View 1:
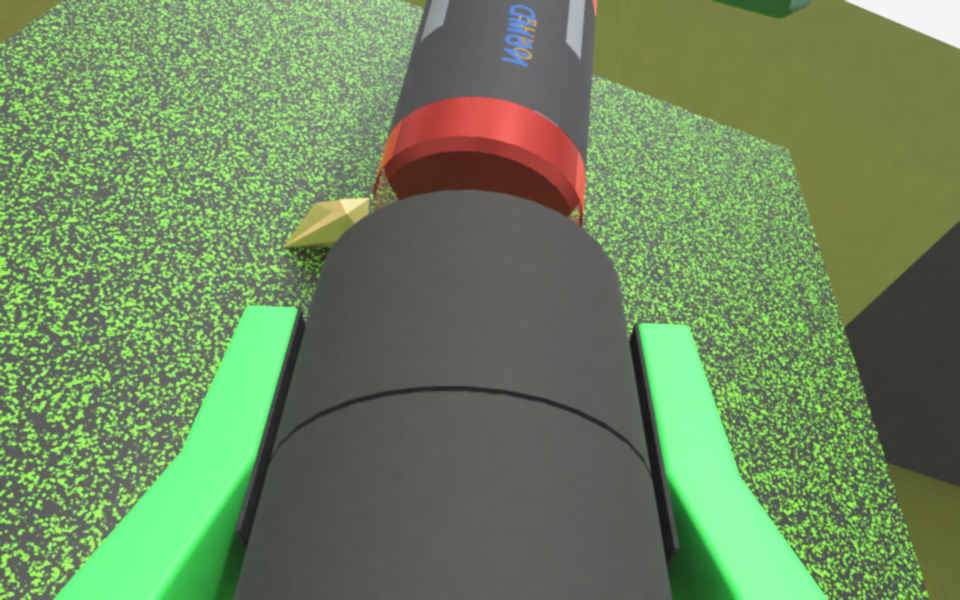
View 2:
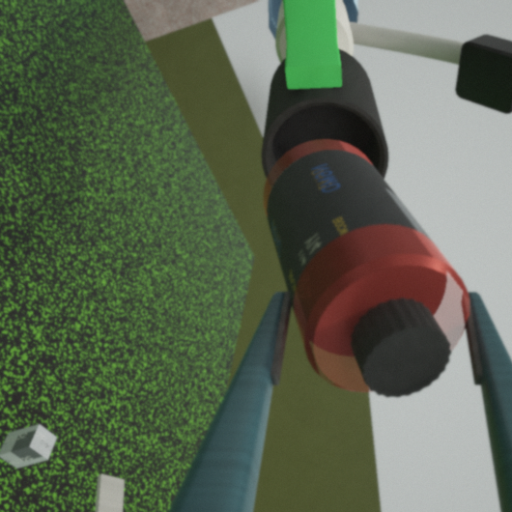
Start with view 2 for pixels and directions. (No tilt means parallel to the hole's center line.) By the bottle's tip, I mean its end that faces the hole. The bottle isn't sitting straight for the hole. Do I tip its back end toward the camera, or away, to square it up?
Away
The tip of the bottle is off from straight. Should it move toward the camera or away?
toward
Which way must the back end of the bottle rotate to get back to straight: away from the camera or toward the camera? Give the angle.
Away from the camera, 6°
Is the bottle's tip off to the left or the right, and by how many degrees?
The left, 11°
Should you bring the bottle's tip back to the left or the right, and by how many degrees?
The right, 11°
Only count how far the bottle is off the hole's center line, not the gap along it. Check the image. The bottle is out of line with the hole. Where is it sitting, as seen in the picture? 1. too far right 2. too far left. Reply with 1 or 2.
2
